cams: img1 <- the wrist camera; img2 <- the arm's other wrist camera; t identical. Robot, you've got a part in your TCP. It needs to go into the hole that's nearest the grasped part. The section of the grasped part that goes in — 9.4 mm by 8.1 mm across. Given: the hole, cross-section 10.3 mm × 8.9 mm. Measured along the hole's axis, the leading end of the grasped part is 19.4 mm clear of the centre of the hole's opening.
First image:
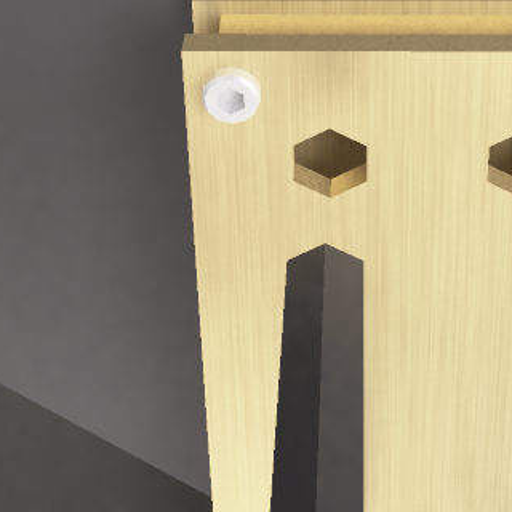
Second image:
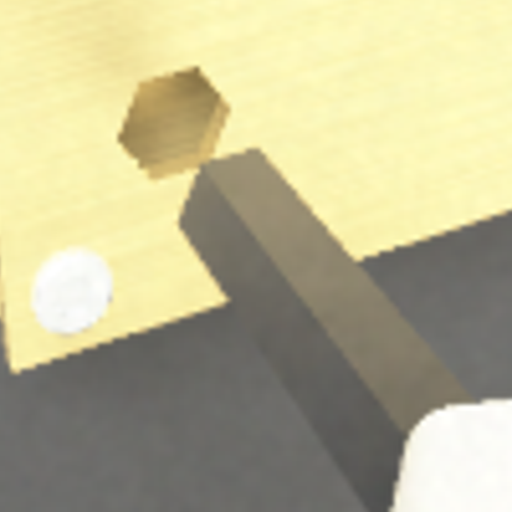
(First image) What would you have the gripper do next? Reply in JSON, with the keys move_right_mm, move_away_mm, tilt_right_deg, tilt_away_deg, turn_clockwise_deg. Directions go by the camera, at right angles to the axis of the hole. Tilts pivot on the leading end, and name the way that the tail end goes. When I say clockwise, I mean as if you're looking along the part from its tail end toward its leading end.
{"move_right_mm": 0.1, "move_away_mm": 0.1, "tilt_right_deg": 0, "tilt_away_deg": 0, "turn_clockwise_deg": 0}
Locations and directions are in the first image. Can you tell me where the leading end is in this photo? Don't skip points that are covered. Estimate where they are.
(325, 274)
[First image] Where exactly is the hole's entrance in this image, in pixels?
(329, 163)
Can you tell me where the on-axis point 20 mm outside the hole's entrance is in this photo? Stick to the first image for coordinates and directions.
(326, 278)
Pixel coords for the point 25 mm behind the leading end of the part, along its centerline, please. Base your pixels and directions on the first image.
(319, 458)
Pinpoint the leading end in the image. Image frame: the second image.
(233, 203)
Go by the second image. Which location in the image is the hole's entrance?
(174, 124)
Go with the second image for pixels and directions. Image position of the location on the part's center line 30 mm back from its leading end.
(355, 365)
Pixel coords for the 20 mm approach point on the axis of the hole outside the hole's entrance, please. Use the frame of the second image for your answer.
(235, 204)
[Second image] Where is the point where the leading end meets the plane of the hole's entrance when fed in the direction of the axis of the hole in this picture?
(173, 124)
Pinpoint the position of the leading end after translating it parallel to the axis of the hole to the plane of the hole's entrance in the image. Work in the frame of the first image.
(329, 163)
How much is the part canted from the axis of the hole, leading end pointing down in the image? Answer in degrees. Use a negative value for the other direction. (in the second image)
+0.1
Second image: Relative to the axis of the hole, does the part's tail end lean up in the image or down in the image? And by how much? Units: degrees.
Up, 0.1°
